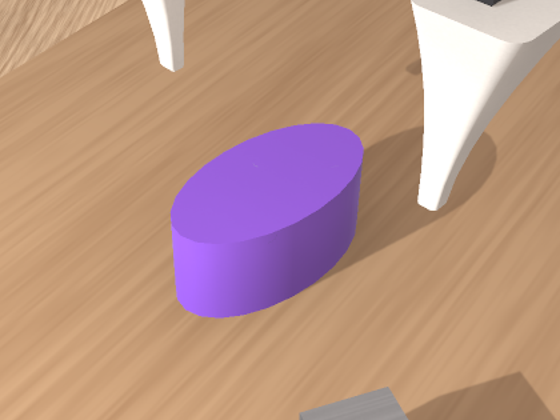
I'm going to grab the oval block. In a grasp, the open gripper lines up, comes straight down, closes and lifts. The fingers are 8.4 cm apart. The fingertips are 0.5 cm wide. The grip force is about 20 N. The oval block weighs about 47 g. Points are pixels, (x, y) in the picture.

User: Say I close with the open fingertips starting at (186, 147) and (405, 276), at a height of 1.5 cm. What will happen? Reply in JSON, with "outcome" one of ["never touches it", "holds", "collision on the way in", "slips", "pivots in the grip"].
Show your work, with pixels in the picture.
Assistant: Way in: clear.
The fingers overlap it by 1.3 cm from their tips.
Width at the pads: 3.5 cm
Once gripped, the pads press on it about 5° from head-on.
Weight: about 47 g
Center of mass: (270, 216), 0.6 cm horizontally from the middle of where it's gripped
The pads can hold that.
Answer: {"outcome": "holds"}
